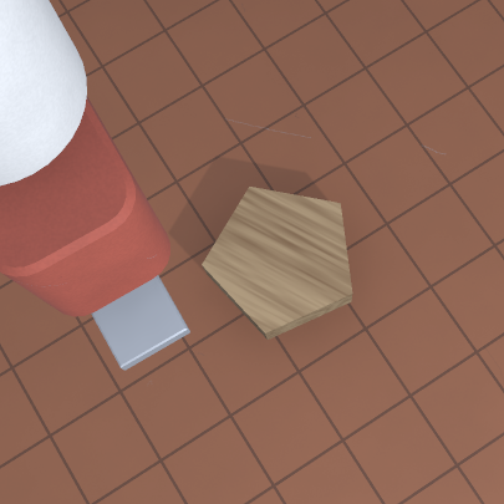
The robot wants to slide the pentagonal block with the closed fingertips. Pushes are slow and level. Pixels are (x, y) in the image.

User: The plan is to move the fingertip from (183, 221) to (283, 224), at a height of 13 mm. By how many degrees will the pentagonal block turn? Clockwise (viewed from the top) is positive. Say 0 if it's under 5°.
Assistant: 30
